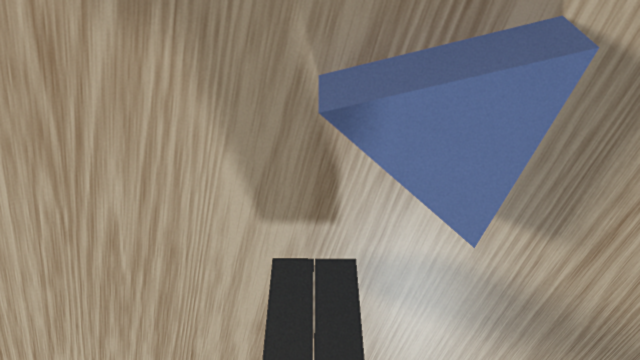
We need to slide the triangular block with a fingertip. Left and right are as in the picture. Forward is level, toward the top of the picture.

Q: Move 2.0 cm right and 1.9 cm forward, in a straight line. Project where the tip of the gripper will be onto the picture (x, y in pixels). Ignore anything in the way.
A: [416, 207]

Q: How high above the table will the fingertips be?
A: 0.9 cm

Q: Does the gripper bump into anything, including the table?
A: Yes

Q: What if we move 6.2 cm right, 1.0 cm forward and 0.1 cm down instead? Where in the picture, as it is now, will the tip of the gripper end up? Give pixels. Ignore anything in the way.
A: [609, 234]

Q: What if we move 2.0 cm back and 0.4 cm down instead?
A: [314, 316]

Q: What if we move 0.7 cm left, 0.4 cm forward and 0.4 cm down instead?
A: [284, 248]
